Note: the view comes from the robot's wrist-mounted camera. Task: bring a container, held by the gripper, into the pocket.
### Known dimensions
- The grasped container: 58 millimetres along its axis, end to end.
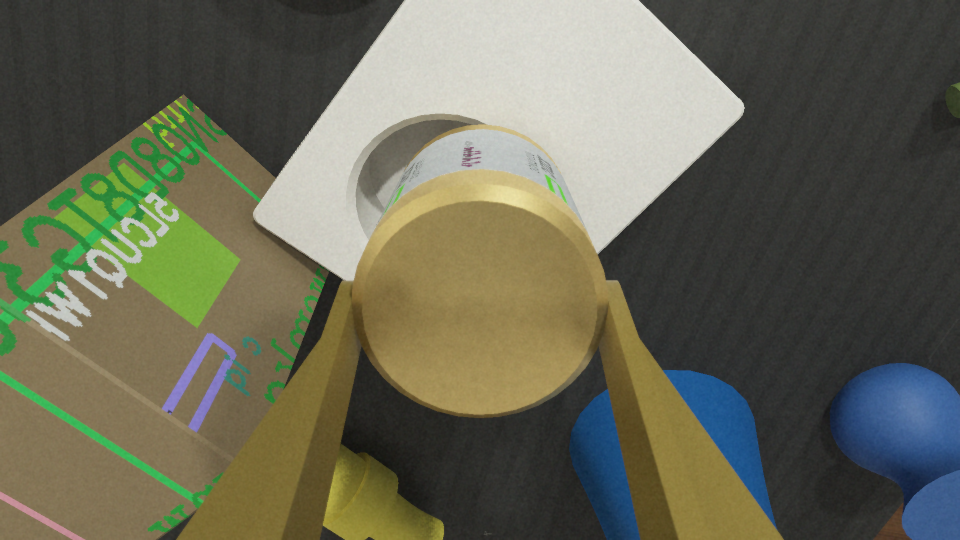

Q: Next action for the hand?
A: Swing the container's tail end 9° farther from the camera, pivoting on its leading end. Shift the container 9.2 mm left and 1.7 mm farther from the camera. Then guide it straight in.
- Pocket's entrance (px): (443,208)
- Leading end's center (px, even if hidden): (482,209)
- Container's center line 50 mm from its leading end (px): (480,294)
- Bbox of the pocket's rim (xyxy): [354, 122, 531, 284]
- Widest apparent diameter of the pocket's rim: 177 px
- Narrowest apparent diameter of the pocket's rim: 160 px
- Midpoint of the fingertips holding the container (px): (480,295)
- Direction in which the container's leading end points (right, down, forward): [0.01, -0.36, 0.93]
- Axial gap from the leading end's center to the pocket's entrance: 2.9 mm
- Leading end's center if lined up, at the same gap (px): (442,213)
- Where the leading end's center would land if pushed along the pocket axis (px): (482,204)
